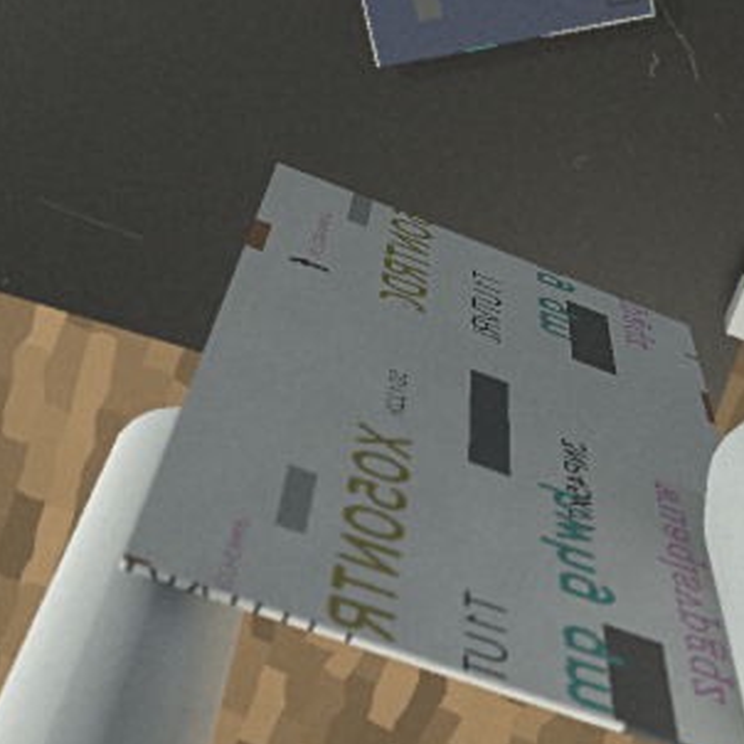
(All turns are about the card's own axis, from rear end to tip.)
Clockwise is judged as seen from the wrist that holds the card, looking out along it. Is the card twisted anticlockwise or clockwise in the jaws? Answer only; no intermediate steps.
clockwise

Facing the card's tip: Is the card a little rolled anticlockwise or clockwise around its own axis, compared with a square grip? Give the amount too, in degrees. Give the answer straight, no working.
anticlockwise, 22 degrees

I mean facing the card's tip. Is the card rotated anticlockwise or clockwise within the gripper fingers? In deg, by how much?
anticlockwise, 22 degrees
